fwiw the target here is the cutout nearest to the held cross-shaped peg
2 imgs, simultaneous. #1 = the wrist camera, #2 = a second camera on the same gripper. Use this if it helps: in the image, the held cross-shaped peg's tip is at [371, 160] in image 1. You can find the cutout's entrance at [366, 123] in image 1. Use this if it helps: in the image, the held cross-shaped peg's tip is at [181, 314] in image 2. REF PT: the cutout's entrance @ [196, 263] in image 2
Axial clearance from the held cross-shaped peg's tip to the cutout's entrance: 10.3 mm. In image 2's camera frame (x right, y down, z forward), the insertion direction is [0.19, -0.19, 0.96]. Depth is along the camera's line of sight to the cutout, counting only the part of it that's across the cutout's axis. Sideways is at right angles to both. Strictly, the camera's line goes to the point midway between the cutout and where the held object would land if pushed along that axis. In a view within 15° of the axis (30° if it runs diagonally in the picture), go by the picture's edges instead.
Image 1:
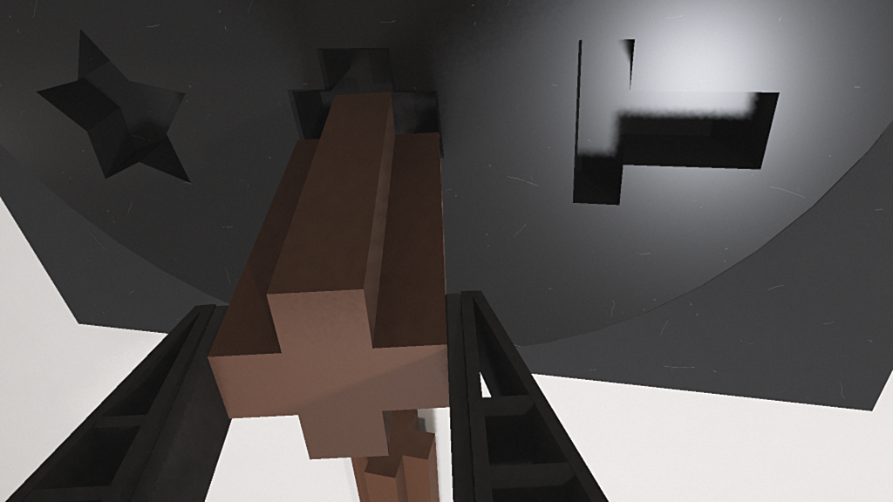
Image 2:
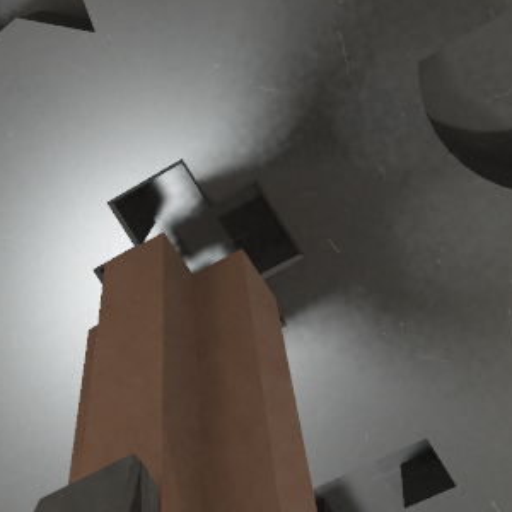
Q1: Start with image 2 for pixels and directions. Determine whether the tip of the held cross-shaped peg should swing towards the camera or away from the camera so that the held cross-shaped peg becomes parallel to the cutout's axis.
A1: away
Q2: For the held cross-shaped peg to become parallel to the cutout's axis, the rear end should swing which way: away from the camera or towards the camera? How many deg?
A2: towards, 5.6°
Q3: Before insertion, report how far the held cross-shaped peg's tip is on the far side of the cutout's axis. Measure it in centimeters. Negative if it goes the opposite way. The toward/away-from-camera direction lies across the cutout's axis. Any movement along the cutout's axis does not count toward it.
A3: 0.53
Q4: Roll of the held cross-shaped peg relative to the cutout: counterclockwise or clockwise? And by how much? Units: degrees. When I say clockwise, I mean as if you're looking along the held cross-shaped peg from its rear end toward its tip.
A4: clockwise, 2.1°
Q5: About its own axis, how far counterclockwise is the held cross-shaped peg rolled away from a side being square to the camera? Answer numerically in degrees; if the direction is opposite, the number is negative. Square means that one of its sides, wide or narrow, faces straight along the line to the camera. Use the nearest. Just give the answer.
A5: 30.1
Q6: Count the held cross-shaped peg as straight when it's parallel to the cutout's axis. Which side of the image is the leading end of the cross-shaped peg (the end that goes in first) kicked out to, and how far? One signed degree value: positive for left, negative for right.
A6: 13.9°
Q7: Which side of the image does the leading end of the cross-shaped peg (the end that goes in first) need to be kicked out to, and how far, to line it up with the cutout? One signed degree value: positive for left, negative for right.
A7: -13.9°
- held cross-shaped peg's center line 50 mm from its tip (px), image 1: [347, 301]
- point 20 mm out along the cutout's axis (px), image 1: [335, 168]
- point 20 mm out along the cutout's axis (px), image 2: [176, 307]
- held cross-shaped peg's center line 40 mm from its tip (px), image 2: [186, 488]
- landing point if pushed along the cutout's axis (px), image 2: [191, 291]
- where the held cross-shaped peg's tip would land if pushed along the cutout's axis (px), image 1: [385, 138]
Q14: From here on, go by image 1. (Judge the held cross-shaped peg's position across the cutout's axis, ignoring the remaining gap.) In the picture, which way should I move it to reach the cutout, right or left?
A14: left
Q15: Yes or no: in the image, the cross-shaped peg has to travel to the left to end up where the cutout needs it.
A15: Yes
